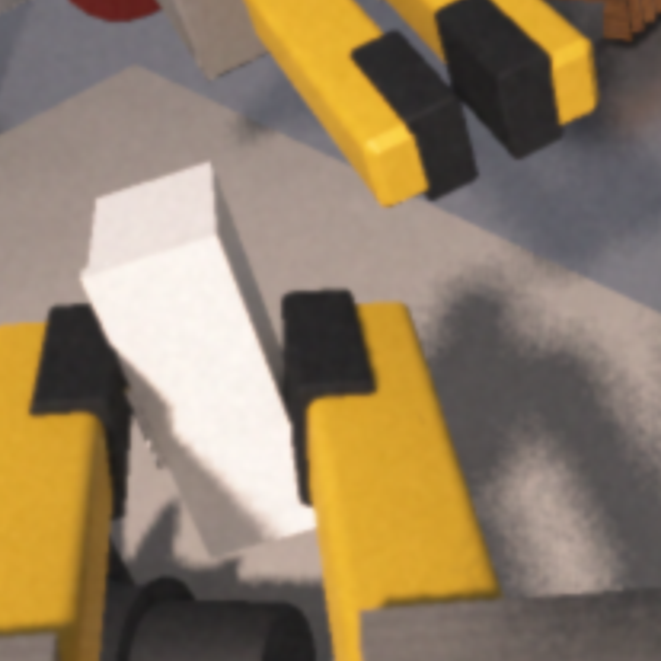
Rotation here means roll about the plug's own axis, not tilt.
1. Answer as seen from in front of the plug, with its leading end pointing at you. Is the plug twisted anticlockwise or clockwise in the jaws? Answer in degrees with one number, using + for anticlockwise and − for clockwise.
-16
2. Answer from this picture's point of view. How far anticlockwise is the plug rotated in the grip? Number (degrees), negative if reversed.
16
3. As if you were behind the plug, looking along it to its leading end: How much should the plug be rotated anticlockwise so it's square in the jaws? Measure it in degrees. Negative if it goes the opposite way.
-16
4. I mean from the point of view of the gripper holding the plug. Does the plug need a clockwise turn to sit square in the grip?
Yes
